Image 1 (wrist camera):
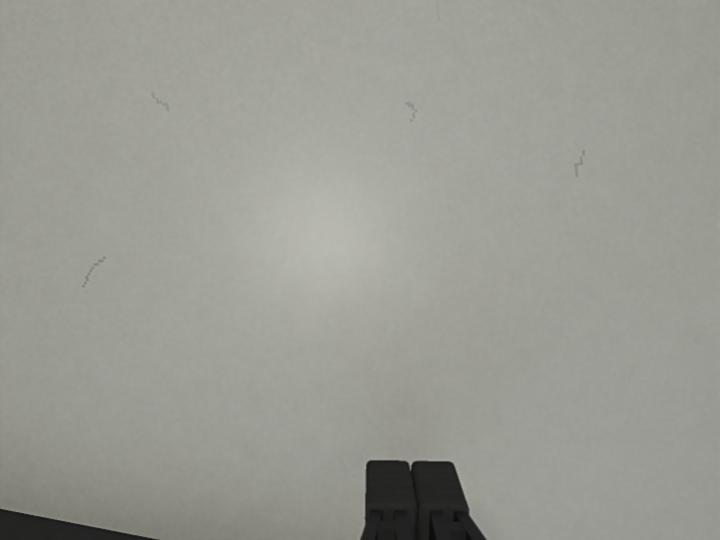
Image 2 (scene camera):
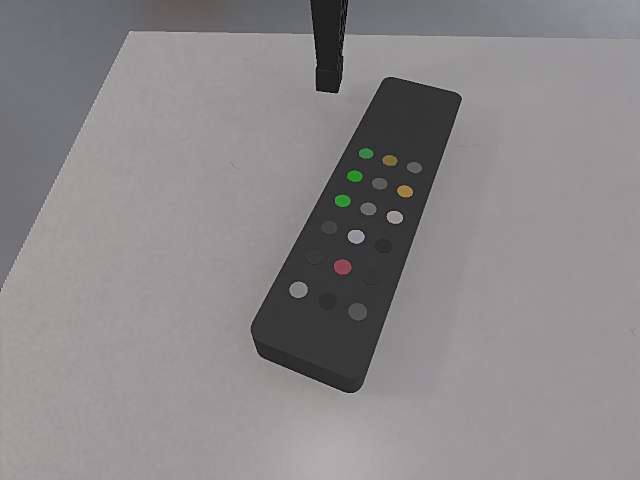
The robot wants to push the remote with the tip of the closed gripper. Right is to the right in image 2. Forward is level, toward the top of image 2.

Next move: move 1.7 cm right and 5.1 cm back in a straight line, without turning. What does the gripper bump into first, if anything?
The remote
